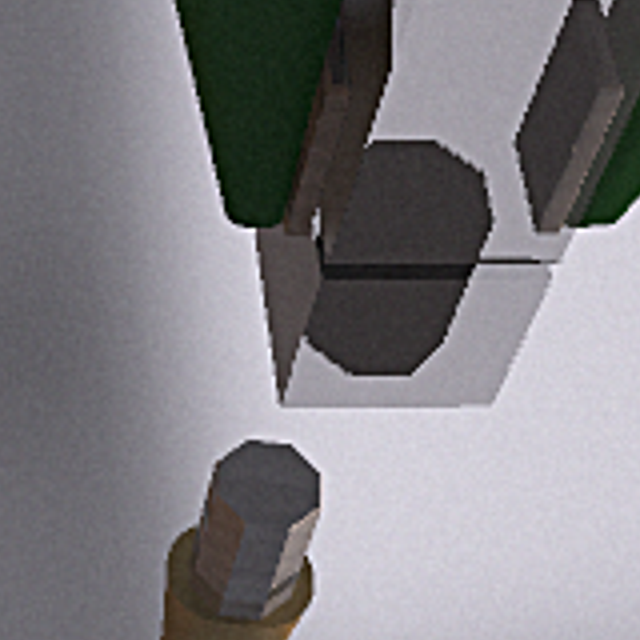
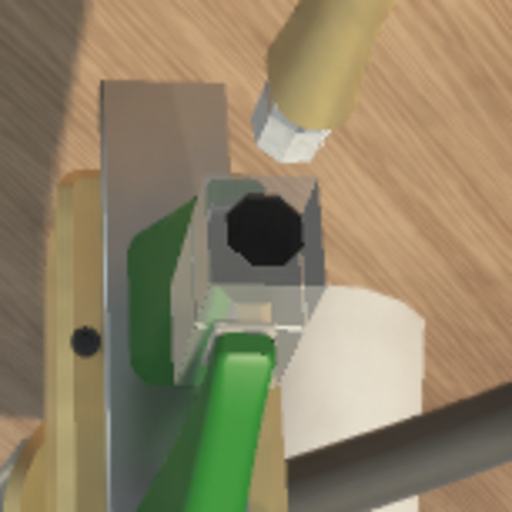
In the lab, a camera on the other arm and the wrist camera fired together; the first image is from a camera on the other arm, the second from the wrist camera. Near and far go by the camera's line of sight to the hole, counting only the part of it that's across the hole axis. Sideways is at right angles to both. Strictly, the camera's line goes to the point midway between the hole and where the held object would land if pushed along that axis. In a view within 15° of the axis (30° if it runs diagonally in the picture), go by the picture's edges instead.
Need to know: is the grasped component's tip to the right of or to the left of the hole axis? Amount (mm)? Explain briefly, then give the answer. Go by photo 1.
Tip at (268, 483), hole at (370, 319)
Gap along the axis ≈ 23.1 mm
Pushed straight in, it lands at (327, 312)
Its miss has a component of 42.6 px to the left
Scale that way ≈ 15.43 px/mm
Offset = 42.6 / 15.43 = 2.8 mm
Answer: 2.8 mm left
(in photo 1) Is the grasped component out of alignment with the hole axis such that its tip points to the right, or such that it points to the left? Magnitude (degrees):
1° left
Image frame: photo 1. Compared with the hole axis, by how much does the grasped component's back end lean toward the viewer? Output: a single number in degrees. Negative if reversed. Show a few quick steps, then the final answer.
Tip at (268, 483)
20 mm back along its center line: (228, 612)
If it were straight, that would be at (227, 604)
The difference has a component of 7.1 px toward the viewer
At about 10.75 px/mm, that's 7.1 / 10.75 = 0.7 mm
Its back end leans asin(0.7 / 20) = 2° that way, so its tip points away from the viewer
Answer: 2
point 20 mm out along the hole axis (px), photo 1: (314, 469)
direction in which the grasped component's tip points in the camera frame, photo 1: [-0.02, -0.60, -0.80]
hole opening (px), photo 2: (264, 229)
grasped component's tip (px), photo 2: (287, 130)
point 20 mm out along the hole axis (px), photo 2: (290, 165)
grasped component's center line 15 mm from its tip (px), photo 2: (314, 73)
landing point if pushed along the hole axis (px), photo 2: (258, 207)
